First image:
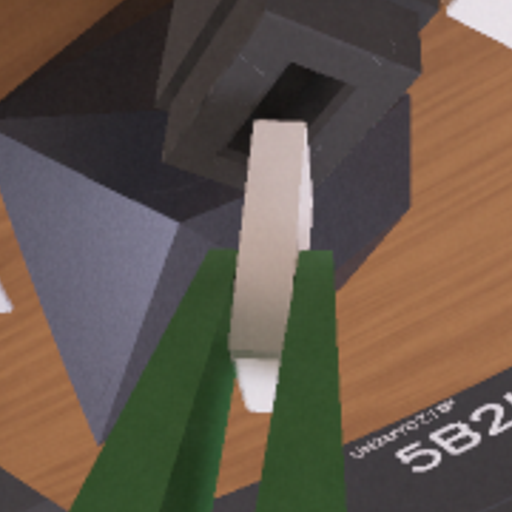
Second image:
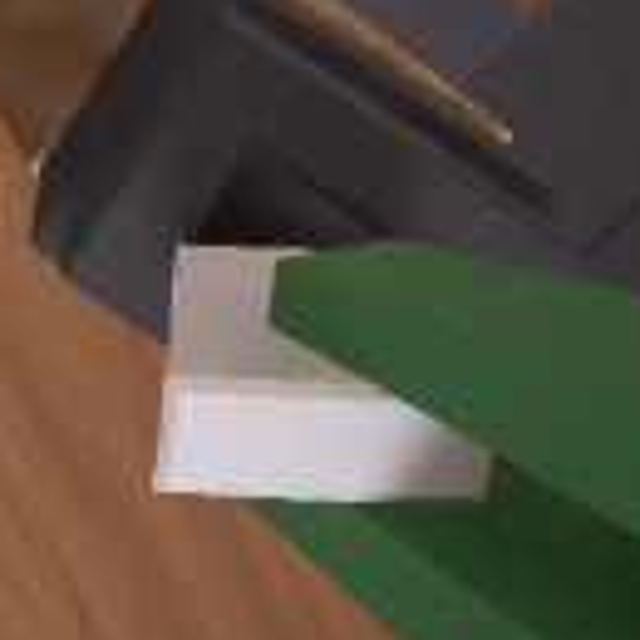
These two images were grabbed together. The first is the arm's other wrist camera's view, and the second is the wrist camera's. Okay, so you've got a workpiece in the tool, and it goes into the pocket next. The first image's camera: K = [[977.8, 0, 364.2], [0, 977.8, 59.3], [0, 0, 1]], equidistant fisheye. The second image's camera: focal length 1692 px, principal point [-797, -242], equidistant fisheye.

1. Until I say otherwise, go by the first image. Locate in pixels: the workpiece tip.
[285, 159]
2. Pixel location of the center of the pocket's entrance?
[283, 122]
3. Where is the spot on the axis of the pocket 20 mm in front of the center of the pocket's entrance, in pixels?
[274, 251]
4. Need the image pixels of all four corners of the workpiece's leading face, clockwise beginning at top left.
[260, 120], [301, 121], [307, 194], [271, 193]
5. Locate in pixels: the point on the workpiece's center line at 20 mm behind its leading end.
[272, 295]
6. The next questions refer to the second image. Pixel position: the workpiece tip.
[299, 293]
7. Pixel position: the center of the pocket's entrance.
[328, 273]
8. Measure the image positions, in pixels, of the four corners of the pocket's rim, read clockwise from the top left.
[252, 154], [463, 295], [399, 387], [189, 248]
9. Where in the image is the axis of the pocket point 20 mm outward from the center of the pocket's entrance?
[367, 361]
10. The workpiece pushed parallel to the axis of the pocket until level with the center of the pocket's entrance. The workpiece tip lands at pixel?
[293, 277]
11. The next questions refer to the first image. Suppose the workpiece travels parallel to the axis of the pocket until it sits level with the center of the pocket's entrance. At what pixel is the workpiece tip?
[286, 135]
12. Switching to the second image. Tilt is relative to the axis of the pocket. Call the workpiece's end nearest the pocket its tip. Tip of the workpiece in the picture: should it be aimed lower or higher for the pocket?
higher
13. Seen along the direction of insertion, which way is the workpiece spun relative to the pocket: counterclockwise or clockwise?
It's spun counterclockwise.
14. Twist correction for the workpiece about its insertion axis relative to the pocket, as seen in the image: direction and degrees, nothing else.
clockwise 30.1°
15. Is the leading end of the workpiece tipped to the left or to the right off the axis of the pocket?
Right
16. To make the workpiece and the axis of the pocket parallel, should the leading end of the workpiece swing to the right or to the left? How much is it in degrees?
3.3 degrees left
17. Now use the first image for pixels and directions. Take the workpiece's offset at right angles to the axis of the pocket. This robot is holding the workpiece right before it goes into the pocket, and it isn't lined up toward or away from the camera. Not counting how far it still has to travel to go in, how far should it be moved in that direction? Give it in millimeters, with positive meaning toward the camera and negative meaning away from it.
+3 mm
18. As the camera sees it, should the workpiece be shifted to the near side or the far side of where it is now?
the near side
